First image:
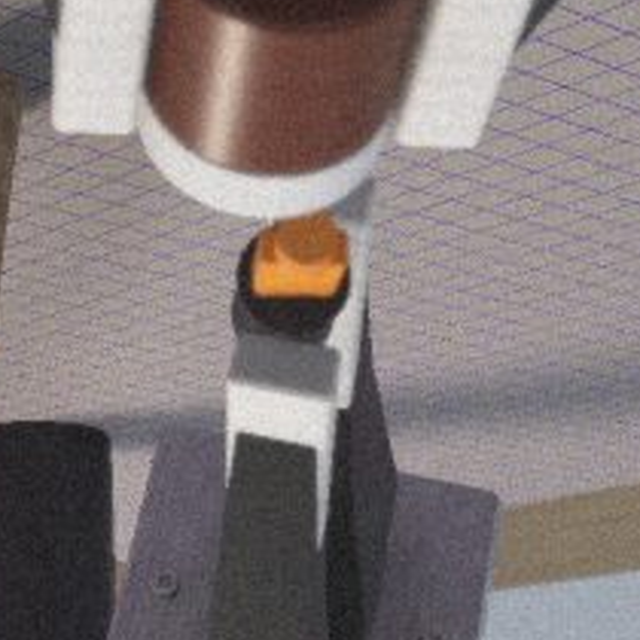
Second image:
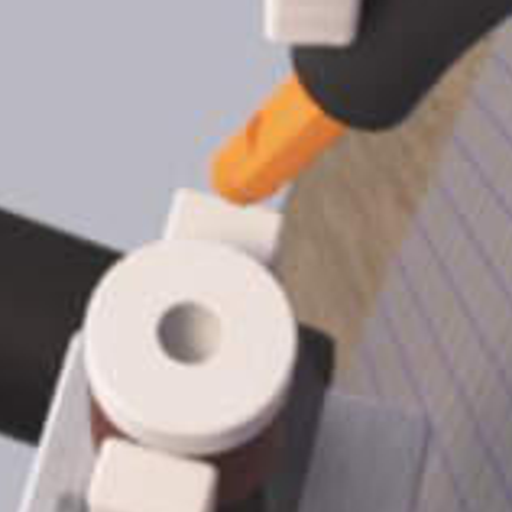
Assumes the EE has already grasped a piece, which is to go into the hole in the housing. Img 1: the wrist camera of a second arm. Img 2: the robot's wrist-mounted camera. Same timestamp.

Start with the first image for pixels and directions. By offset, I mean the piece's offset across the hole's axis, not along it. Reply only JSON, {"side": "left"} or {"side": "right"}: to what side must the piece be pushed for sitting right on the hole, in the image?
{"side": "left"}
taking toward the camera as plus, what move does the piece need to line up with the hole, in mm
+3 mm
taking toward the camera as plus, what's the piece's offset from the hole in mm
-3 mm
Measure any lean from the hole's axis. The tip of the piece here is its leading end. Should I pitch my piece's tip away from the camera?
Yes.
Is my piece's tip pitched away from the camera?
No.
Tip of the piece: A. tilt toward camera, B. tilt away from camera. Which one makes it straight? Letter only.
B
